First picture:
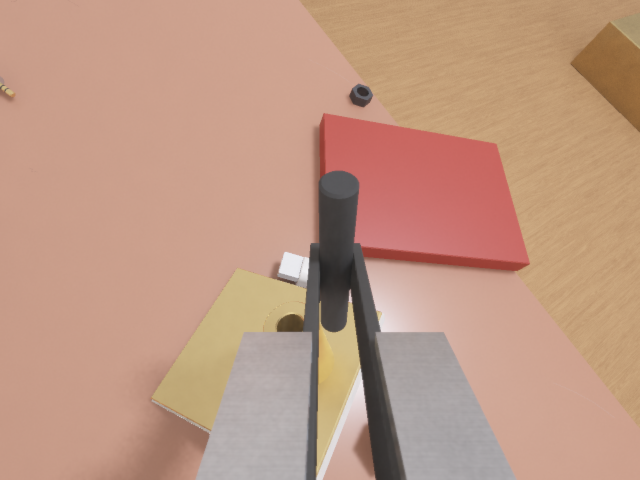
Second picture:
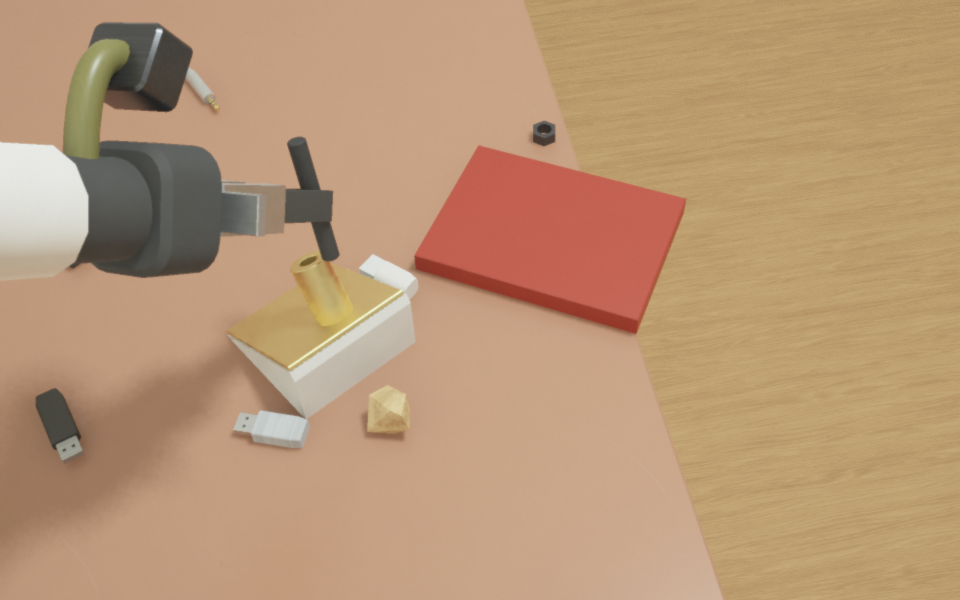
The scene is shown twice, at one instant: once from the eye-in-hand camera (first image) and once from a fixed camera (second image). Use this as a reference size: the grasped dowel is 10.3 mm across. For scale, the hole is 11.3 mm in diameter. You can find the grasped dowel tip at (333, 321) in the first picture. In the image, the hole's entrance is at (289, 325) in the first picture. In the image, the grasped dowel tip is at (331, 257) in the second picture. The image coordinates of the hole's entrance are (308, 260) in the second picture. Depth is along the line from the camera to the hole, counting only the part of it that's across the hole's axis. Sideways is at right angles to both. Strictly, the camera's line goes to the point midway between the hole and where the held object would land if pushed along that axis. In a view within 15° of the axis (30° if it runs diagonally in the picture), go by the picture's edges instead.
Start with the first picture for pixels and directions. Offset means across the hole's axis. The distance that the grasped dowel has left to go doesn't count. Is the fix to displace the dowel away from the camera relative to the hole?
Yes
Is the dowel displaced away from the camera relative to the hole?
No
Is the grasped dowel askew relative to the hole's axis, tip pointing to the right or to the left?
Left
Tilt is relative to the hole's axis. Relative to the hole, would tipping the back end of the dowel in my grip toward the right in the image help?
No
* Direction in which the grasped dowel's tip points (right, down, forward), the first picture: [0.01, 0.63, 0.77]
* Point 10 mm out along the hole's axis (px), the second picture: (300, 245)
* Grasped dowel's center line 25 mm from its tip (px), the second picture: (319, 218)
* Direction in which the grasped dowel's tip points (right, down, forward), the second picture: [0.17, 0.82, 0.55]
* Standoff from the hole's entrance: 0.0010 m
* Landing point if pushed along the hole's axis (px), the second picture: (331, 258)
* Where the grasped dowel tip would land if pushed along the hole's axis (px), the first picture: (334, 322)
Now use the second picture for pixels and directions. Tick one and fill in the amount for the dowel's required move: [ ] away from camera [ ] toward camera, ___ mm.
Away from camera, 13.1 mm
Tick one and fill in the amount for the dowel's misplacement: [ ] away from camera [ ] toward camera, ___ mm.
Toward camera, 13.1 mm
